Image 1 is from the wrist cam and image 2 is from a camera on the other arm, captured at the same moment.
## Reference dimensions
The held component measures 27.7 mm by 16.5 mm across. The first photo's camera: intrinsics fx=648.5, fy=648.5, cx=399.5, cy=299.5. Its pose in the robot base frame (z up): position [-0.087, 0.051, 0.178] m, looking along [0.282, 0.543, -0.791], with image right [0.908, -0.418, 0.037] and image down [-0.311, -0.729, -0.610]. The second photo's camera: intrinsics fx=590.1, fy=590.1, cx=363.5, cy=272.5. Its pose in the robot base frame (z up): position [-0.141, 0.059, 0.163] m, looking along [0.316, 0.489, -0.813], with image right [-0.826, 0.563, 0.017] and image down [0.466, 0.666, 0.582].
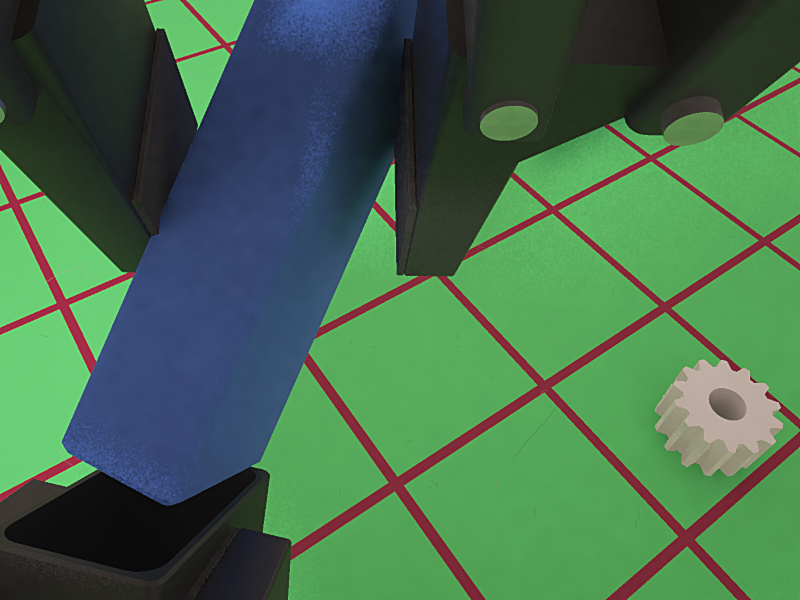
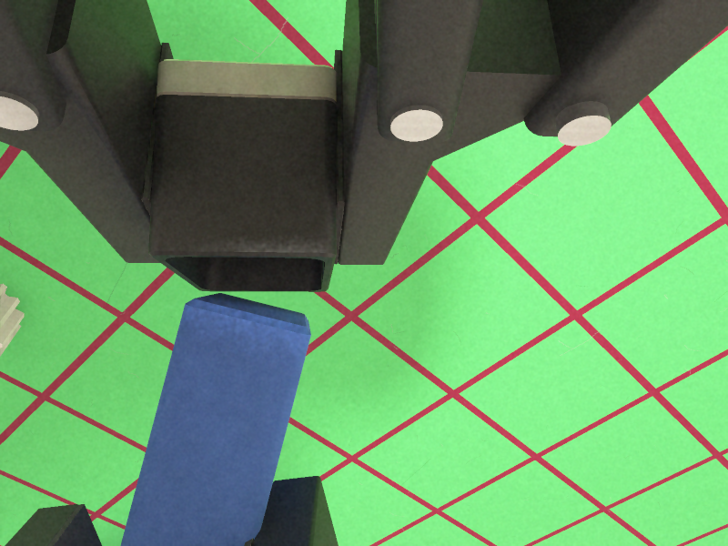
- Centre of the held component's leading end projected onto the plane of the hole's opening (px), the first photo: (168, 484)
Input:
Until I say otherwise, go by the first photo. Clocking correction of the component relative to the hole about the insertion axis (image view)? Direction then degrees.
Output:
CCW 2.1 deg
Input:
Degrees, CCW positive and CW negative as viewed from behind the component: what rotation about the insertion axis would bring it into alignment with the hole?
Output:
2.1°
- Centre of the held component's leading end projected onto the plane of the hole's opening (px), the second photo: (257, 282)
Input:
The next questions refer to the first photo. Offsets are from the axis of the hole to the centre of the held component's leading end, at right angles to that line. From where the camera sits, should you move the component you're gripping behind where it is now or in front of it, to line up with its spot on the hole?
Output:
In front
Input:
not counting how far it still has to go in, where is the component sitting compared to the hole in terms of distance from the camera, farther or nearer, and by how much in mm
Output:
farther, 4.3 mm
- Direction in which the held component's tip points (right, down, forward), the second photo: [0.25, -0.97, 0.03]
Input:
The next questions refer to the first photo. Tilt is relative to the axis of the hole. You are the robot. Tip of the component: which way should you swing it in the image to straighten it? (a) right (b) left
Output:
a
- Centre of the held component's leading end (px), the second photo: (257, 307)
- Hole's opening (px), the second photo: (255, 277)
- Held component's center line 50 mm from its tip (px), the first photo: (320, 118)
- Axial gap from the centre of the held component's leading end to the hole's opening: 0.38 cm
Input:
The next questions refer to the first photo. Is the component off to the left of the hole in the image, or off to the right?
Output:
It's off to the right.
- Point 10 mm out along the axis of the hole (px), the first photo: (156, 424)
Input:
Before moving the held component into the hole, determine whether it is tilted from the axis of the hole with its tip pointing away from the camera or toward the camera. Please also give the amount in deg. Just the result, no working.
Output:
Toward, 1.0°
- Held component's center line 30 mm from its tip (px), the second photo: (205, 504)
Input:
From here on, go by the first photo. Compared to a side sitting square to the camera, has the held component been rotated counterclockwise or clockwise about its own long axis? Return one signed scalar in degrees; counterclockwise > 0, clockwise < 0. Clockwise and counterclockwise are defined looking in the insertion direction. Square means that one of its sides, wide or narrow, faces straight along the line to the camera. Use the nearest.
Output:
-22.4
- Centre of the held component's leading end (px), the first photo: (171, 457)
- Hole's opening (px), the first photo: (148, 498)
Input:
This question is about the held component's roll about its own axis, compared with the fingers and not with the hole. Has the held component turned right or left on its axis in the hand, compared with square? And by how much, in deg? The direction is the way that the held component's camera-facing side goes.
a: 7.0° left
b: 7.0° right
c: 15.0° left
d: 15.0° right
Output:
c
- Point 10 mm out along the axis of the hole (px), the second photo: (253, 348)
